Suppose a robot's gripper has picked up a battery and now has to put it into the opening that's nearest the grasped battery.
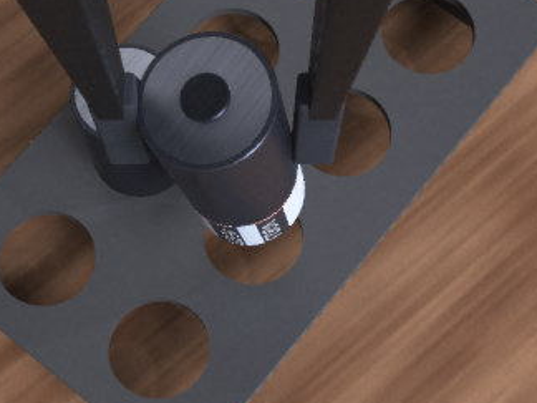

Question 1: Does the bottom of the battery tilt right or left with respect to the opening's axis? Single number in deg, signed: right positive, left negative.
9

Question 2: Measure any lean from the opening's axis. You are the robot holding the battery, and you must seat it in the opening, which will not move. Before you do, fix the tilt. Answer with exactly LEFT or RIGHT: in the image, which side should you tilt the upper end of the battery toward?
RIGHT

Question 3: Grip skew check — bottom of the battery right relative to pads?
Yes

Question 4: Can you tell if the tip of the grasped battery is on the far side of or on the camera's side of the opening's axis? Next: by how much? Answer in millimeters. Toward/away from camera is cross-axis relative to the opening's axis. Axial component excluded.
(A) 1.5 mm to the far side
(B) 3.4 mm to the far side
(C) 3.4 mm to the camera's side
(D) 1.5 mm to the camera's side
A

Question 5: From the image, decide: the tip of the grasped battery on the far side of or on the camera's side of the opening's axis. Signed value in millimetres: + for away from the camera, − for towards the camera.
1.5

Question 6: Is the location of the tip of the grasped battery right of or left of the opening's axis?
Left

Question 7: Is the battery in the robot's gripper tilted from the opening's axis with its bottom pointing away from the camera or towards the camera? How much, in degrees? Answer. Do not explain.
5° away

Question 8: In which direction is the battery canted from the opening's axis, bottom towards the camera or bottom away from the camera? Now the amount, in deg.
5° away
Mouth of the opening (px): (253, 236)
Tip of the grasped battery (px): (249, 192)
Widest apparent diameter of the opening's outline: 100 px
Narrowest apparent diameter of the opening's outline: 94 px
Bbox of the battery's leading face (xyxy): [196, 139, 304, 245]
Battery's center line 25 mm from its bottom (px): (231, 152)
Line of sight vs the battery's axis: 21°
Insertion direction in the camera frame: [0.00, 0.20, 0.98]
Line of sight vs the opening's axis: 21°
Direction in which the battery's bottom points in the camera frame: [0.15, 0.11, 0.98]
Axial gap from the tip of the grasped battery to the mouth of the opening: 25.2 mm
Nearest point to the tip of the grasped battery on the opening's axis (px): (253, 197)
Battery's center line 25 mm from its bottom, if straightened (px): (249, 141)
